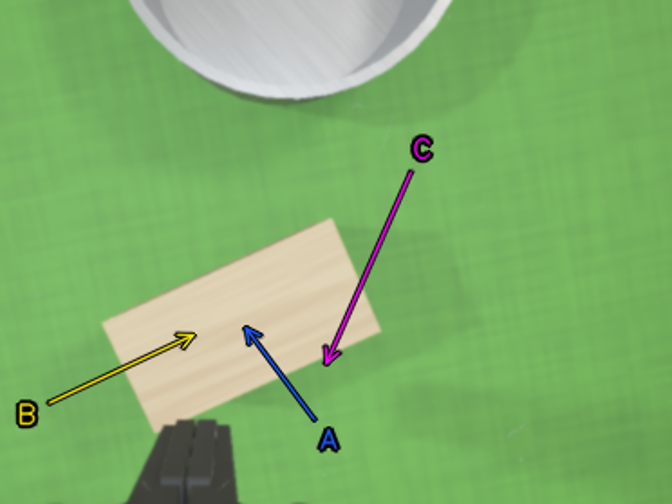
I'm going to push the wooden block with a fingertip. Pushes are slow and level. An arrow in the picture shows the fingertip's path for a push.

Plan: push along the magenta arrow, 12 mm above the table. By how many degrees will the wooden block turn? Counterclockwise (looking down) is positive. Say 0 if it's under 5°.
-37
